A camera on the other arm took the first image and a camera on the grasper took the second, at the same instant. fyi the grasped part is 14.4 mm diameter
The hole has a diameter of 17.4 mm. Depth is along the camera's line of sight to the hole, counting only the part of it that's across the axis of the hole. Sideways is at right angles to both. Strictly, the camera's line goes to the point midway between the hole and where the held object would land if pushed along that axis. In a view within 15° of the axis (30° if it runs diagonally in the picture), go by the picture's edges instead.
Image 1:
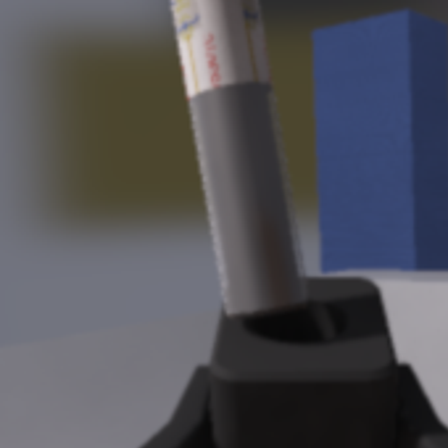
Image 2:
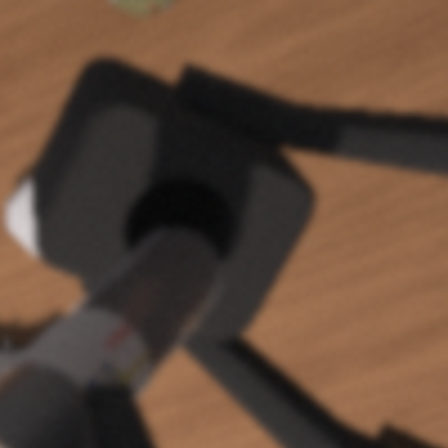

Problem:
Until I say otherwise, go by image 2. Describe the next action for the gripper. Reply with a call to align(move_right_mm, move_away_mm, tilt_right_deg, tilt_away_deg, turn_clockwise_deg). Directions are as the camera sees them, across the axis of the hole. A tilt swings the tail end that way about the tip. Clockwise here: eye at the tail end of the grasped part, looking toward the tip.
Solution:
align(2.1, -5.3, 22, 10, 0)
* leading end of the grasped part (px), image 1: (269, 312)
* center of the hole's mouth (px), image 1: (299, 320)
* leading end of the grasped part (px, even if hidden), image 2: (179, 270)
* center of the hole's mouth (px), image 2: (178, 230)
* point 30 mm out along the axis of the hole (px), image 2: (207, 301)
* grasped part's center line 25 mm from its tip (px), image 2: (128, 326)
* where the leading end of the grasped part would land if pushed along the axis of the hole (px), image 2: (177, 264)
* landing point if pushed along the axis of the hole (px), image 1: (269, 326)
